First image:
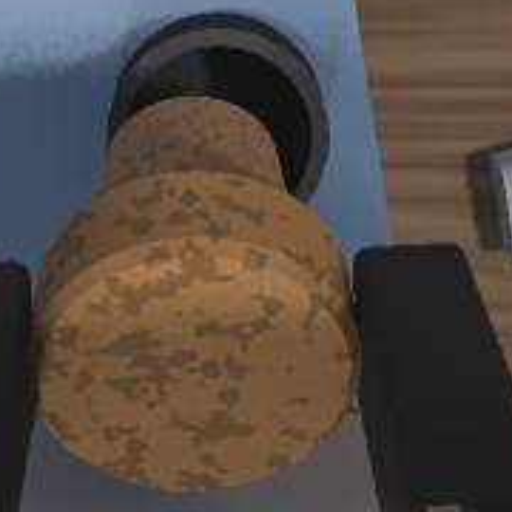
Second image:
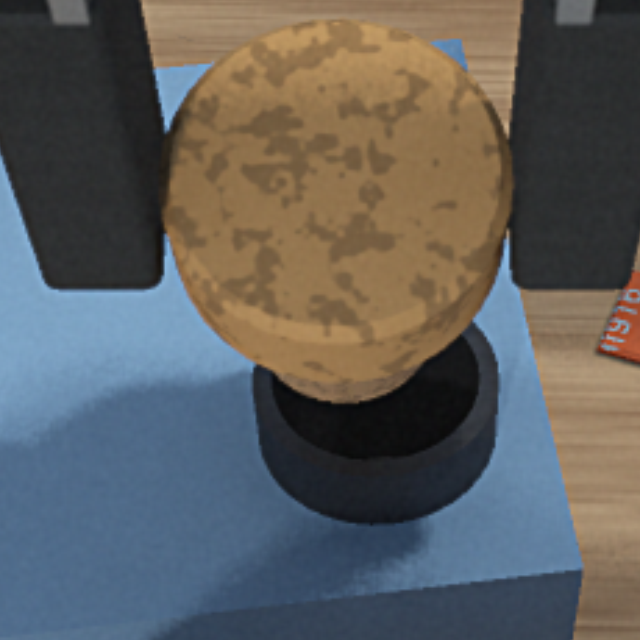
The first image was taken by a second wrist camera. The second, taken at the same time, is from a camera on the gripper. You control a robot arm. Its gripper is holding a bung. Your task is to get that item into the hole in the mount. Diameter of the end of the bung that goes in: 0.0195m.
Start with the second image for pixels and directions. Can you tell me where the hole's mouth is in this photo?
(375, 377)
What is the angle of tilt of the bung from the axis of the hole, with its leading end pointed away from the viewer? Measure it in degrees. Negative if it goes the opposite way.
19
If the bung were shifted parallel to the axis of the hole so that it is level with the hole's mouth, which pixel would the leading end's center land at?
(348, 378)
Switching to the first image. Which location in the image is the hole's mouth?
(218, 138)
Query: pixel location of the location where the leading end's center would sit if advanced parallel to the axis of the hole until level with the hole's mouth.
(193, 139)
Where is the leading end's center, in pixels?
(192, 168)
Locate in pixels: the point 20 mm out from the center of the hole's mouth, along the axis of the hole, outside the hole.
(218, 208)
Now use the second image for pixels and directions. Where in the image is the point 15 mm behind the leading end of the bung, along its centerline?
(339, 239)
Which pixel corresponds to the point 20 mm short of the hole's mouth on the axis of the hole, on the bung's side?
(370, 225)
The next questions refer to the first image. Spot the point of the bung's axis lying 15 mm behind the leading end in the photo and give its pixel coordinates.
(193, 276)
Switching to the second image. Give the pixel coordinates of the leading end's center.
(344, 313)
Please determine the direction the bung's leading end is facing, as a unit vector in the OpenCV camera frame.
[0.00, 0.21, 0.98]
